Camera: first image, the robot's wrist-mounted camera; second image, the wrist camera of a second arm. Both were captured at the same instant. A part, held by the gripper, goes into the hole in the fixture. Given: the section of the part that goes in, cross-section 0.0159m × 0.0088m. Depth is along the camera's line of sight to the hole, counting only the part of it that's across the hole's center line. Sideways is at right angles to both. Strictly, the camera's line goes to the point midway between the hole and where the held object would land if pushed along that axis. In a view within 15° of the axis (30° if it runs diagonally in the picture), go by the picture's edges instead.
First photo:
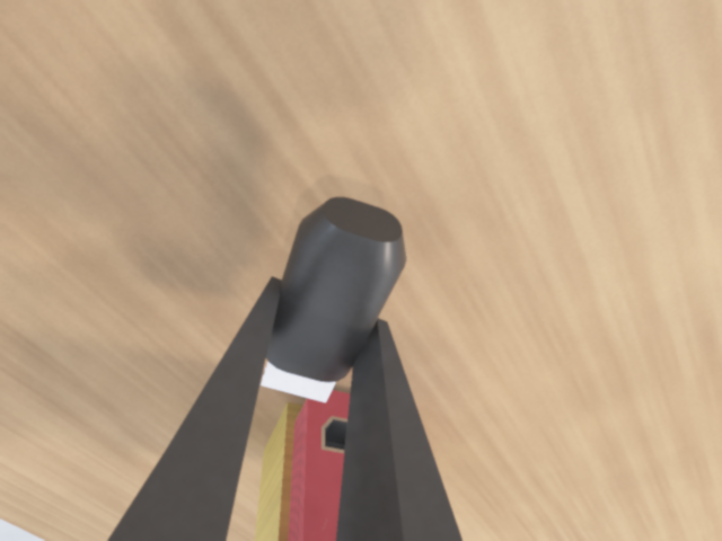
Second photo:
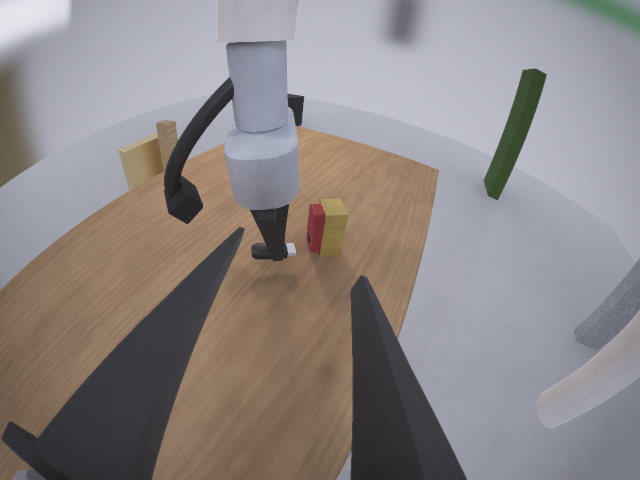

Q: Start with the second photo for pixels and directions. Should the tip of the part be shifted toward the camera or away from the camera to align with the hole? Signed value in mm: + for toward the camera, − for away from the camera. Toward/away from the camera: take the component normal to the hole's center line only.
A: -20.0
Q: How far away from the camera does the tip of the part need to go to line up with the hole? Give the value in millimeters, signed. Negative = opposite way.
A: 20.0
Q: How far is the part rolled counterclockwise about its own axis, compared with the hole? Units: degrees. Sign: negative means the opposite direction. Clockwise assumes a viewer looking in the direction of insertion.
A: -6
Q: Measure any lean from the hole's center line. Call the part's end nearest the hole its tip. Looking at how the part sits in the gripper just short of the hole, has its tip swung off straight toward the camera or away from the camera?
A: Its tip has swung 7° away from the camera.
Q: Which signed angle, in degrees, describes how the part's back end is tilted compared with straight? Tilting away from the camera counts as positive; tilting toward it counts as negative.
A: -7°
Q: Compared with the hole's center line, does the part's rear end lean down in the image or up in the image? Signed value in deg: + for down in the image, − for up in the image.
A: -2
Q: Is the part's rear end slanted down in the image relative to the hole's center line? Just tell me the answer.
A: No
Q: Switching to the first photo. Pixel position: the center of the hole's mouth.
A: [352, 437]
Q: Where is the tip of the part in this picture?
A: [296, 379]
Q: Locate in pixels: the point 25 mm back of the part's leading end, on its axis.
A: [323, 314]
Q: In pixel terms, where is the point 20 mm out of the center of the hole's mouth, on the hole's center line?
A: [380, 394]
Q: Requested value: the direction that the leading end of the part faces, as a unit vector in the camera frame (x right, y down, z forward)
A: [-0.31, 0.68, 0.66]
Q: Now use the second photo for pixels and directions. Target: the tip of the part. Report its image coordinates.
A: [294, 250]
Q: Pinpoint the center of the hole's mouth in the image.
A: [309, 238]
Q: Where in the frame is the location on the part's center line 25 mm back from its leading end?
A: [274, 250]
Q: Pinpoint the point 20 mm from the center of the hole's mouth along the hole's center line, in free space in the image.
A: [294, 239]
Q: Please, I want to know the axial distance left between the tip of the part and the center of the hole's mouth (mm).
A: 23.1 mm
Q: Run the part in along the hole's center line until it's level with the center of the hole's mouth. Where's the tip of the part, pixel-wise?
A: [312, 248]
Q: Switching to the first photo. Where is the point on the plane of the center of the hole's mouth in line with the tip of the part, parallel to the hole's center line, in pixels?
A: [270, 433]
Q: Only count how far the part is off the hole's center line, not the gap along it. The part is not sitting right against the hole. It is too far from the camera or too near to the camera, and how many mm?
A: Too near to the camera, by 13.0 mm.
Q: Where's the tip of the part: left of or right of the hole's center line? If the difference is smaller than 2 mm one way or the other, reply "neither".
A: Left
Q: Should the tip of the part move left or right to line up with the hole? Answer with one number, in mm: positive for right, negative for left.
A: 20.1
